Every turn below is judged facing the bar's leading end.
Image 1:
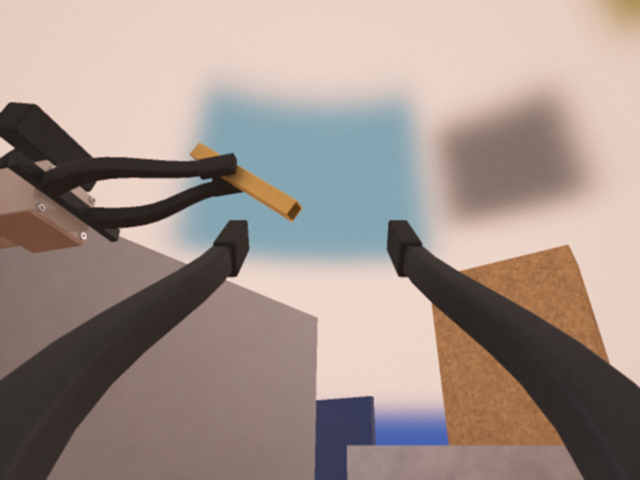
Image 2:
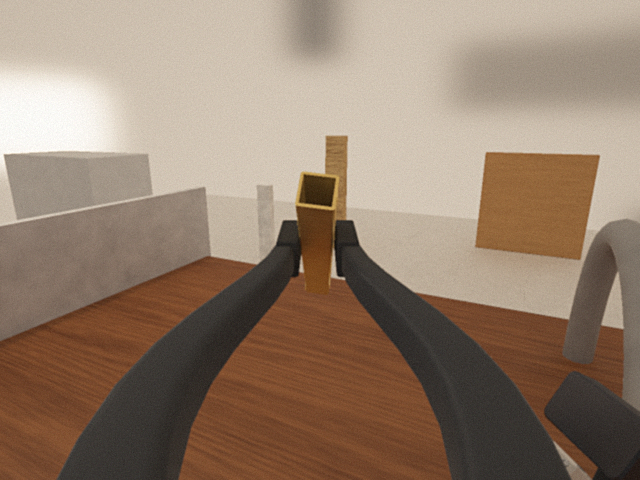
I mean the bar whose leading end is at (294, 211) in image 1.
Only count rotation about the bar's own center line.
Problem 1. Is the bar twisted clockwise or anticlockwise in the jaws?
Anticlockwise
